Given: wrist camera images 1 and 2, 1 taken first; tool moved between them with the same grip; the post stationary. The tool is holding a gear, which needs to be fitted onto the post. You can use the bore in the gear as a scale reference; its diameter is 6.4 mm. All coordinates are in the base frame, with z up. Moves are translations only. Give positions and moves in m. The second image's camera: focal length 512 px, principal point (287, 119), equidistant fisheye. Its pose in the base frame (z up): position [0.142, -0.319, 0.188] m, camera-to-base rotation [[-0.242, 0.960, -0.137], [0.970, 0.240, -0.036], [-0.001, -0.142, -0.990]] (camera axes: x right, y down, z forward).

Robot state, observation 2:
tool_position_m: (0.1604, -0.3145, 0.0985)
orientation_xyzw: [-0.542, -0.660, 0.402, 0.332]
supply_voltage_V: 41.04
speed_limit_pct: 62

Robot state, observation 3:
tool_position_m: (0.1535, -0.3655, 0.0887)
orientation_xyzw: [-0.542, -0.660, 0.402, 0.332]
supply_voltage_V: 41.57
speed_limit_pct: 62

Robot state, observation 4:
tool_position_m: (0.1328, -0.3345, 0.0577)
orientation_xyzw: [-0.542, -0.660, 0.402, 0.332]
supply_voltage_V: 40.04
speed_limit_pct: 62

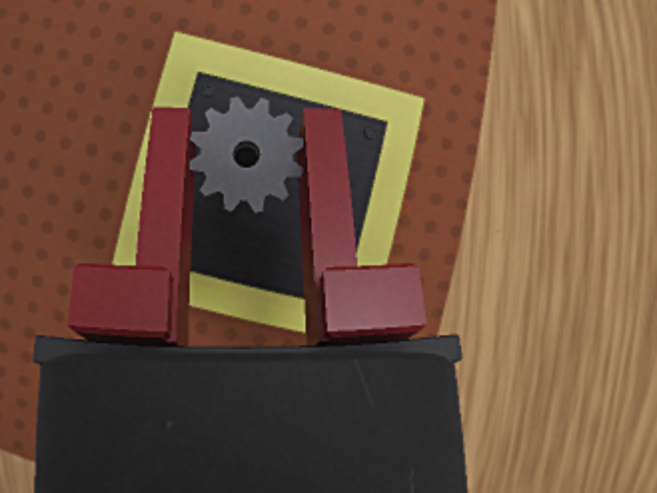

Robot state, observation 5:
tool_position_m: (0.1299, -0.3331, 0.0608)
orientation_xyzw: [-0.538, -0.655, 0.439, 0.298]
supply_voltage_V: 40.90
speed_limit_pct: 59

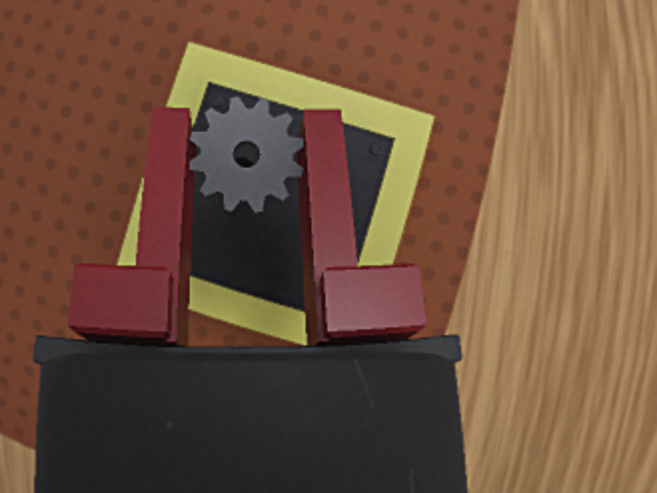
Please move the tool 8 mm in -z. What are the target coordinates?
(0.1299, -0.3331, 0.0528)
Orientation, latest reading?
[-0.538, -0.655, 0.439, 0.298]
